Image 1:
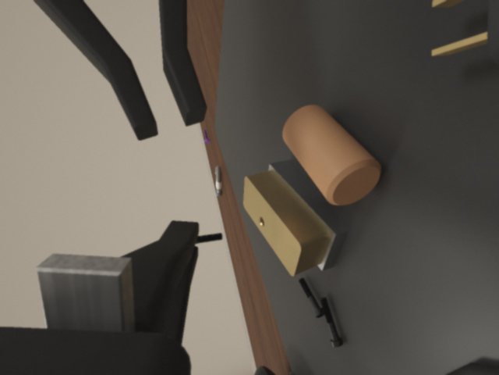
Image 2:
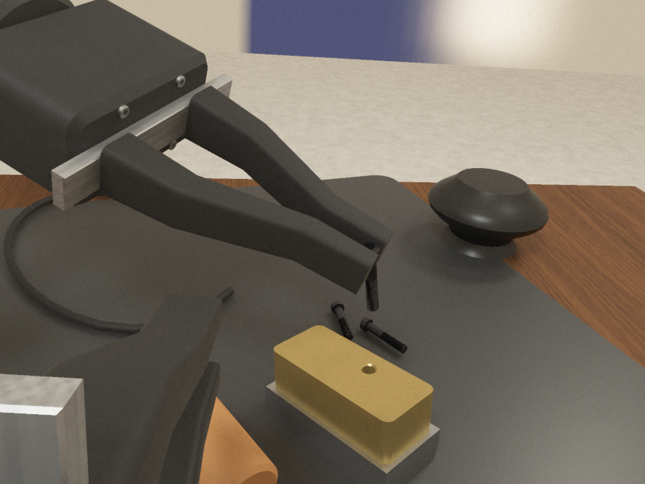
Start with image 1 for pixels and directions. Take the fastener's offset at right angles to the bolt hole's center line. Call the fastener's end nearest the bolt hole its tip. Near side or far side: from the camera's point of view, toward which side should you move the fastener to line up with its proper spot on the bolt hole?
Near side

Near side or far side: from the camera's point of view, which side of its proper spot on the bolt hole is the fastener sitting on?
Far side

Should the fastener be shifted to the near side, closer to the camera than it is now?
Yes

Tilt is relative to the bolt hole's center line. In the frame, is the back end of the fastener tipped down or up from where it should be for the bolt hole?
up

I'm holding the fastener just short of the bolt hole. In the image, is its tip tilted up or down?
Down

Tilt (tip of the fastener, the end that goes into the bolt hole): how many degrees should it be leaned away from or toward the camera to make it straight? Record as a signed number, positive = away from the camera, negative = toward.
-6°

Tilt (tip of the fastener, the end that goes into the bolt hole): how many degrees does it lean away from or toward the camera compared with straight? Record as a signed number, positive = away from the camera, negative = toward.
6°

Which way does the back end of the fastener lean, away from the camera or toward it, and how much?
Toward the camera, 6 degrees.
